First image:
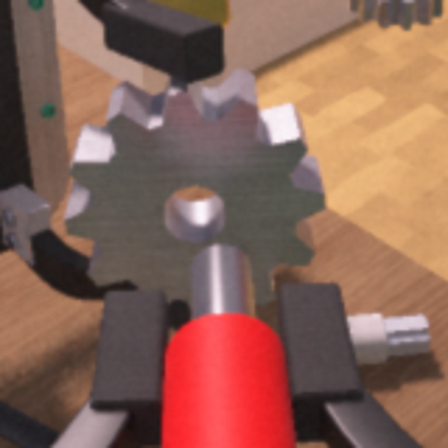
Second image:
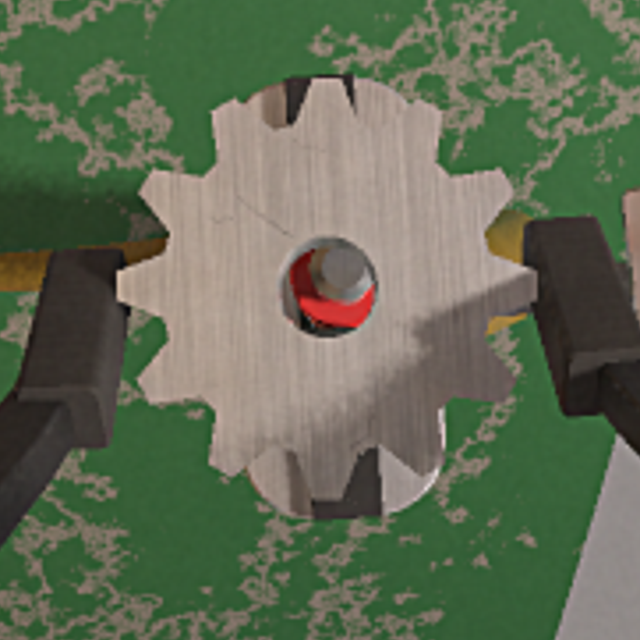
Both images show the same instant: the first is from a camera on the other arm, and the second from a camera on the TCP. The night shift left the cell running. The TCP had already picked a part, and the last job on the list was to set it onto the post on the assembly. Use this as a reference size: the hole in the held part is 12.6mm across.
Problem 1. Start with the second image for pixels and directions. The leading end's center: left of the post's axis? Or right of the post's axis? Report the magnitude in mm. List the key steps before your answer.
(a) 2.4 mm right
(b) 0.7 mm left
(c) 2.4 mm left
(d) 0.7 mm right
Leading end at (327, 292), post at (343, 267)
Gap along the axis ≈ 23.8 mm
Pushed straight on, it lands at (327, 299)
Its miss has a component of 15.5 px left
Scale that way ≈ 6.39 px/mm
Offset = 15.5 / 6.39 = 2.4 mm
Final answer: c
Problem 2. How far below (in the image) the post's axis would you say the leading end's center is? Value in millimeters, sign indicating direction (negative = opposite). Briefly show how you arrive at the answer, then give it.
Leading end at (327, 292), post at (343, 267)
Gap along the axis ≈ 23.8 mm
Pushed straight on, it lands at (327, 299)
Its miss has a component of 32.1 px down in the image
Scale that way ≈ 6.41 px/mm
Offset = 32.1 / 6.41 = 5.0 mm
Final answer: 5.0
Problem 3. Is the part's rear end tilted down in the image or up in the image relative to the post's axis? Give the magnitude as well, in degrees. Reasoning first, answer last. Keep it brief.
Leading end at (327, 292)
10 mm back along its center line: (327, 289)
If it were straight, that would be at (327, 289)
The difference has a component of 0.1 px up in the image
At about 7.74 px/mm, that's 0.1 / 7.74 = 0.0 mm
Its rear end leans asin(0.0 / 10) = 0° that way
Final answer: 0 degrees
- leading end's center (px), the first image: (194, 214)
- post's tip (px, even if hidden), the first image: (221, 264)
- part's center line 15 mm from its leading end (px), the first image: (194, 181)
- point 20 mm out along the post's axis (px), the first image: (218, 210)
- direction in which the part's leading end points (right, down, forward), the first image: [0.02, 0.46, -0.89]
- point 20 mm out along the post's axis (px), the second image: (344, 258)
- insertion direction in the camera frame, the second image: [0.00, 0.17, 0.99]
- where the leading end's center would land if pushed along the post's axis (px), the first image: (194, 278)
